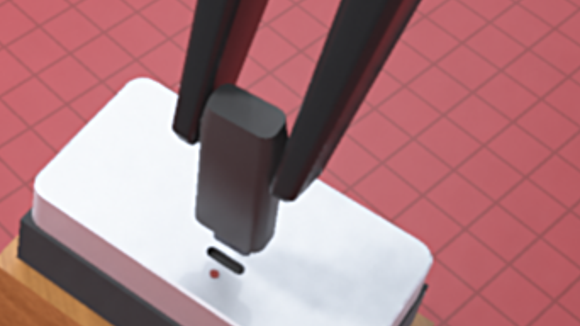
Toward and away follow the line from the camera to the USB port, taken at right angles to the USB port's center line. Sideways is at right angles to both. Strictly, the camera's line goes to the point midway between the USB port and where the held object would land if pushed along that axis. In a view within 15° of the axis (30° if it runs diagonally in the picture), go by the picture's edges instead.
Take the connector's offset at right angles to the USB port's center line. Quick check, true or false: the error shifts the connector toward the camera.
False
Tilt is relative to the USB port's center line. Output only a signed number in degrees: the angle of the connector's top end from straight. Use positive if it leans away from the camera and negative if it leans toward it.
-4
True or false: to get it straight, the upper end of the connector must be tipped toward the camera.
False
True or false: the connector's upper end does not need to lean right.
false
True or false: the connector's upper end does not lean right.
true
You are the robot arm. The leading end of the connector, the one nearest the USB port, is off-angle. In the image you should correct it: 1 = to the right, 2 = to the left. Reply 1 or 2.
2
